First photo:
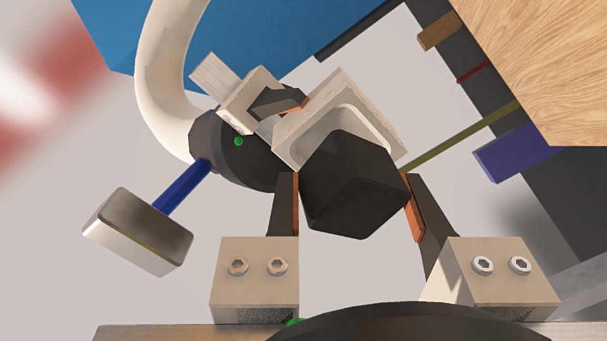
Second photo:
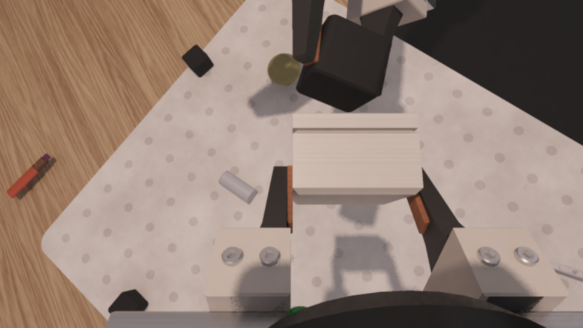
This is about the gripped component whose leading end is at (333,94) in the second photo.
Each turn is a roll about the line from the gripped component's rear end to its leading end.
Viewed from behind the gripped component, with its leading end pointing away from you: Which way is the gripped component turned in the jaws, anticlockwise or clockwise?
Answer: Clockwise

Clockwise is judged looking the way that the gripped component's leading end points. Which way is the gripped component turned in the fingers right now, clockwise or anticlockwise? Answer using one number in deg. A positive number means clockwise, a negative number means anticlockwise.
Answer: 32

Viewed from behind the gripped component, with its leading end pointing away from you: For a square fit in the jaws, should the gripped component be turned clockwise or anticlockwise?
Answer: Anticlockwise

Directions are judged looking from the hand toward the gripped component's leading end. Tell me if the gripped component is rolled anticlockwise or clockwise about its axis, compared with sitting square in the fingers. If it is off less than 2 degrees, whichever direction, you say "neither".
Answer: Clockwise
